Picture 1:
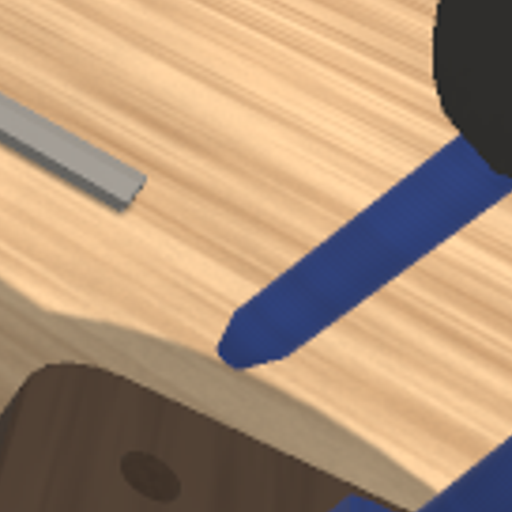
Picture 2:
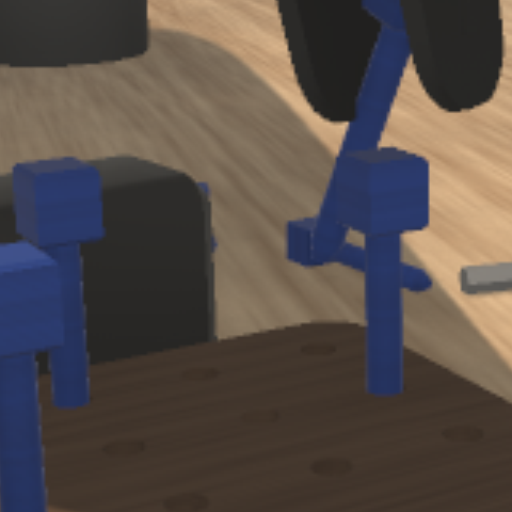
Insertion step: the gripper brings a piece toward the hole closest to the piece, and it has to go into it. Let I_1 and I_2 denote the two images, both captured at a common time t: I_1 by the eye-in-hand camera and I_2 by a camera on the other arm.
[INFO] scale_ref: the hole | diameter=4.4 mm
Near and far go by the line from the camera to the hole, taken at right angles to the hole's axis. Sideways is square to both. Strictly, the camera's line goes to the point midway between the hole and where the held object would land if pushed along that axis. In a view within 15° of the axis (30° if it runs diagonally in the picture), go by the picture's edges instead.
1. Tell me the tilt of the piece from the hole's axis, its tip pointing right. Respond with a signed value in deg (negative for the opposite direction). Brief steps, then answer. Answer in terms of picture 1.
Tip at (227, 358)
10 mm back along its center line: (368, 251)
If it were straight, that would be at (330, 244)
The difference has a component of 33.6 px right
At about 19.09 px/mm, that's 33.6 / 19.09 = 1.8 mm
Its top leans asin(1.8 / 10) = 10° that way, so its tip points left
Final answer: -10
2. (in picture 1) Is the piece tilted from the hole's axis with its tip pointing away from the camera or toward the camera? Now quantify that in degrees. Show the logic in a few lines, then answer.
If it were straight, the piece would be seen about 58° from end-on
It's seen about 76° from end-on
Its top leans 76 - 58 = 18° away from the camera, so its tip points toward the camera
Final answer: Toward, 18°
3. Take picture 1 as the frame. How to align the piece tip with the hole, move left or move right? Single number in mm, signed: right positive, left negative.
1.3
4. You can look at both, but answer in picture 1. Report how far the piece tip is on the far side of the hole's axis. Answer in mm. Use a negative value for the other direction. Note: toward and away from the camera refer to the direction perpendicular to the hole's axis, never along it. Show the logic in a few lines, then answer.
Picture 1: tip at (227, 358), hole at (150, 476)
Picture 2: tip at (320, 260), hole at (318, 349)
Let g be the gap along the axis, d the offset away from picture 1's camera, and s the offset to the right in picture 1
s ≈ -1.3 mm
In picture 1 it looks 8.9 mm out along the axis: 0.79 g + 0.61 d + 0.01 s = 8.9
In picture 2 it looks 0.5 mm across the axis (right is positive): 0.99 d + 0.17 s = 0.5
Solving: g = 10.7 mm, d = 0.7 mm
Final answer: 0.7
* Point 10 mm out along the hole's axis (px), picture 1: (236, 383)
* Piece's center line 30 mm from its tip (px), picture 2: (400, 27)
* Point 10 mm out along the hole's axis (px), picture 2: (316, 269)
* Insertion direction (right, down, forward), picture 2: [0.02, 0.97, 0.26]
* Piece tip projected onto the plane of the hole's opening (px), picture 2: (322, 345)
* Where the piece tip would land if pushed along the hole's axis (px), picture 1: (137, 458)
